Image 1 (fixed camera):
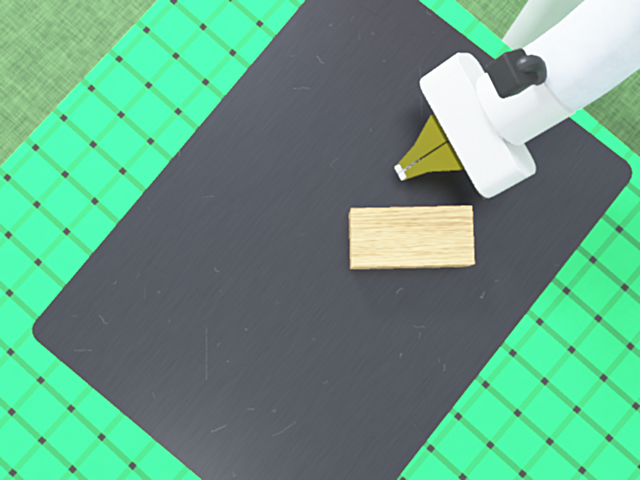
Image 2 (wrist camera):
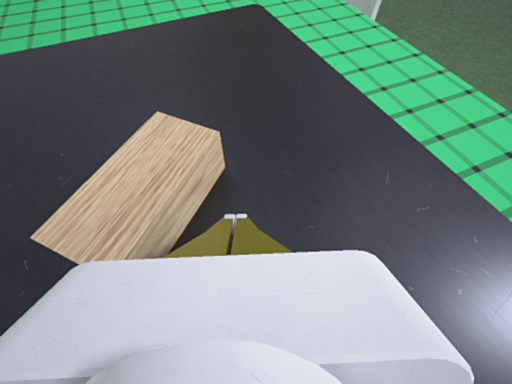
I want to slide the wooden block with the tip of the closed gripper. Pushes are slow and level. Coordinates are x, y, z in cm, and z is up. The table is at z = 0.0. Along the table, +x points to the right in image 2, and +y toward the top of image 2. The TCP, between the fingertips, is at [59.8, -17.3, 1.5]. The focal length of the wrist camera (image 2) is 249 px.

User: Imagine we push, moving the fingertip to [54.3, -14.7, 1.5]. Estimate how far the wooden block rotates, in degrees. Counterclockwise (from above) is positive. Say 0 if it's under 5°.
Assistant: 8

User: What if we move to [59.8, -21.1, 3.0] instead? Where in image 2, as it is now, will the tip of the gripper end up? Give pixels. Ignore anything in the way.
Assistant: [231, 278]

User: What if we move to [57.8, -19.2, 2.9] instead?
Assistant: [197, 245]
